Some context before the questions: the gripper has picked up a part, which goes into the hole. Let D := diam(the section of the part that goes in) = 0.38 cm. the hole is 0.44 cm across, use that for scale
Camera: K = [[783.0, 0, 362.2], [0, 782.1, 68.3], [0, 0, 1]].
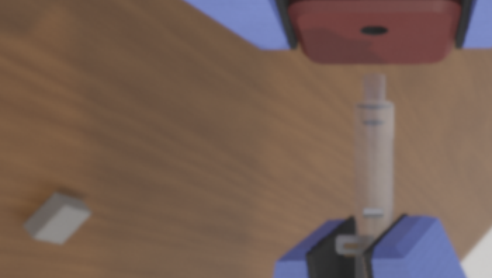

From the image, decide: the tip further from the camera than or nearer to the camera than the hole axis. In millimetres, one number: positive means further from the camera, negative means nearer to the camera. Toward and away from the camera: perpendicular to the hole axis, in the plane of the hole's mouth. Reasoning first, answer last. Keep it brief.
Tip at [374, 76], hole at [374, 30]
Gap along the axis ≈ 6.1 mm
Pushed straight in, it lands at [374, 41]
Its miss has a component of 10.5 px further from the camera
Scale that way ≈ 2.05 px/mm
Offset = 10.5 / 2.05 = 5.1 mm
Answer: +5.1
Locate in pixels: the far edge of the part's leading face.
[374, 79]
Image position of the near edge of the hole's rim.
[374, 25]
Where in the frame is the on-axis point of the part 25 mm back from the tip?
[374, 231]
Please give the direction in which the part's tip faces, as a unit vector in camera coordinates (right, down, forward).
[0.00, -0.96, 0.29]
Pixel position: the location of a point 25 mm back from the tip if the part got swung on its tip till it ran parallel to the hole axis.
[374, 231]
